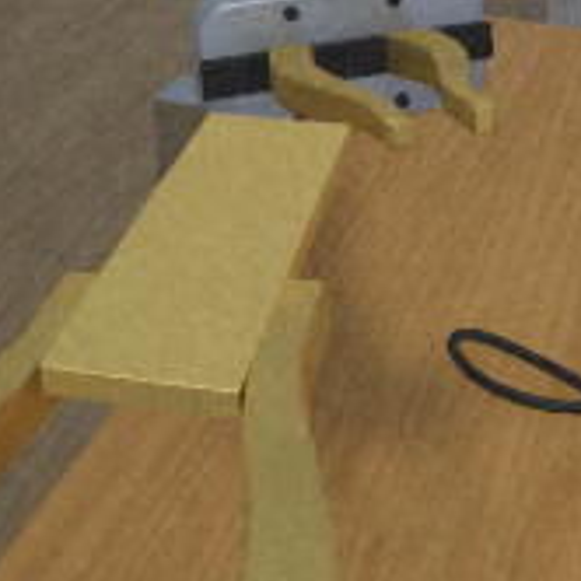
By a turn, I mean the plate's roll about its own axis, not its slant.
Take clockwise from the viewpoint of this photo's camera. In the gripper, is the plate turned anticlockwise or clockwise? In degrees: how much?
clockwise, 5°
